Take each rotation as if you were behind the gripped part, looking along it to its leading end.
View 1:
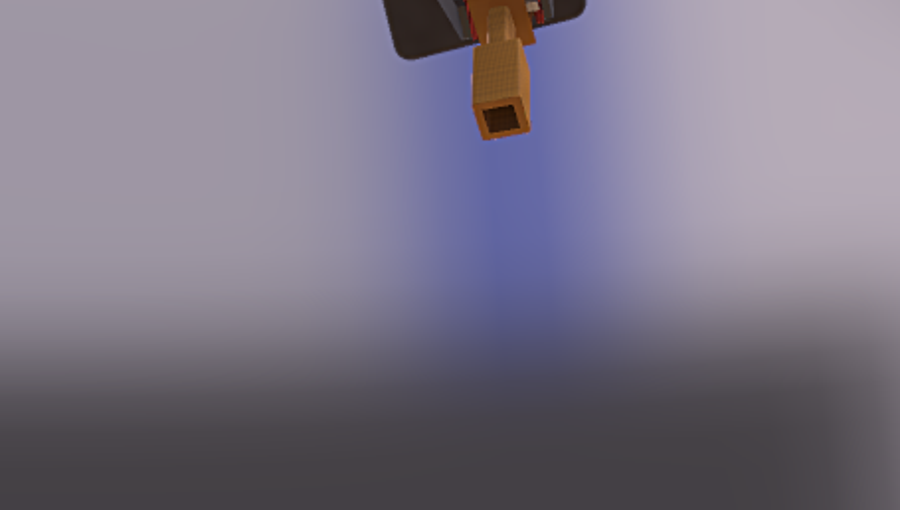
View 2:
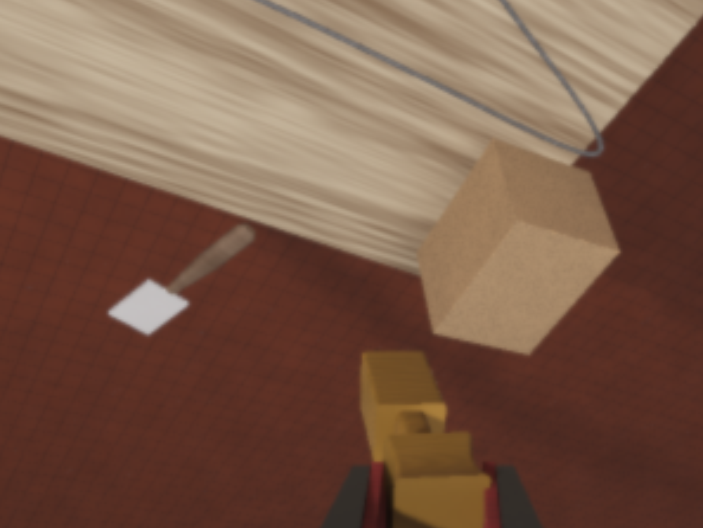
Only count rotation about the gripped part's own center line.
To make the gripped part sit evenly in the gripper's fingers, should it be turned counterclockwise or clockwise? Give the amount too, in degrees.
counterclockwise, 4 degrees
